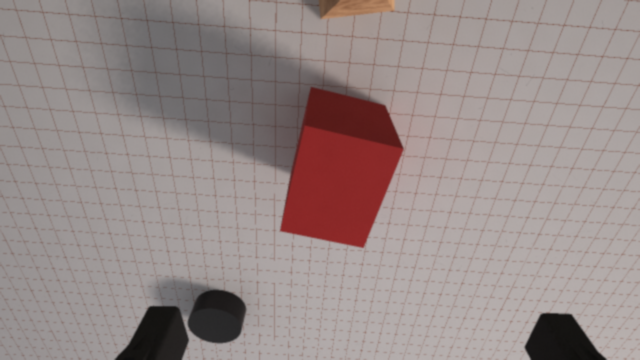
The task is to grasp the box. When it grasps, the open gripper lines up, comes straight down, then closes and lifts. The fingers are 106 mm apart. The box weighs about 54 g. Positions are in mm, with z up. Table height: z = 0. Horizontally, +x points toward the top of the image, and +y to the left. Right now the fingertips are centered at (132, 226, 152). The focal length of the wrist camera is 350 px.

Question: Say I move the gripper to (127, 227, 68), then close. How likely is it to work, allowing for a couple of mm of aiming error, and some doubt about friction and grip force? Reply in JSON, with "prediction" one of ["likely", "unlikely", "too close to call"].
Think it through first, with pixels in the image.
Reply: Open fingertips: (241, 192) and (445, 195)
Their height above the table: 68 mm
Way in: clear.
Between the pads: nothing. They close 2 mm short of it.
Answer: {"prediction": "unlikely"}

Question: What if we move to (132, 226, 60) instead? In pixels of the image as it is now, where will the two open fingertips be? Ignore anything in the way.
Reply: (245, 175) and (445, 178)

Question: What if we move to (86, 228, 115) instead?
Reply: (228, 319) and (456, 323)
